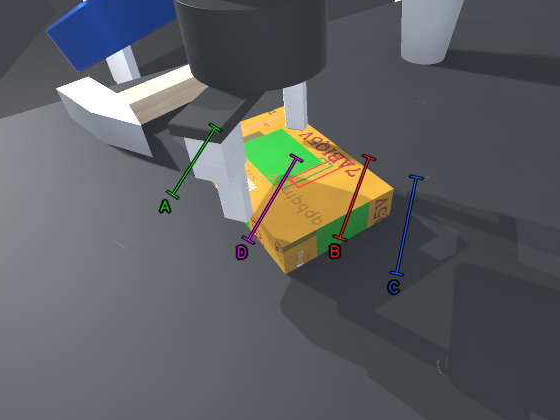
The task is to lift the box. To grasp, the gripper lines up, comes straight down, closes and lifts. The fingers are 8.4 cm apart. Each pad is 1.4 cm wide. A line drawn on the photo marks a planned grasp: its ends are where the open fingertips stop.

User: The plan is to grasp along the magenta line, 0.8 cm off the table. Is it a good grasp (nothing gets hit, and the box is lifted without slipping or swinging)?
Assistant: No
